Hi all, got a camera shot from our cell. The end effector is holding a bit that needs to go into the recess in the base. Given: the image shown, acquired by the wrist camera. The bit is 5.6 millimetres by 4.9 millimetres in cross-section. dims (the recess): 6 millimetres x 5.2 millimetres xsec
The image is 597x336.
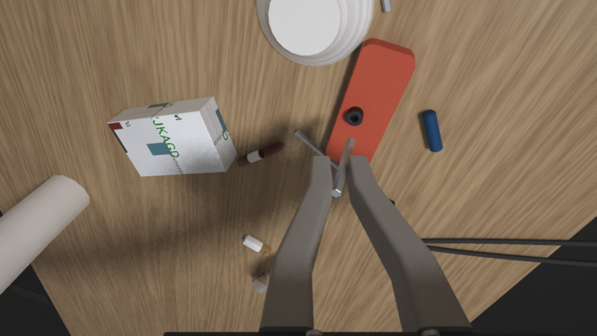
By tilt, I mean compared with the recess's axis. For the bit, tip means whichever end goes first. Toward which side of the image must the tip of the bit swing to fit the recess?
Left
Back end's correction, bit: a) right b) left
a
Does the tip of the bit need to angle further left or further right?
Further left
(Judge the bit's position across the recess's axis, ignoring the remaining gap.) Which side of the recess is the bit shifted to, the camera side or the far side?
The camera side, 5.6 mm.
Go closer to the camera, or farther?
Farther.
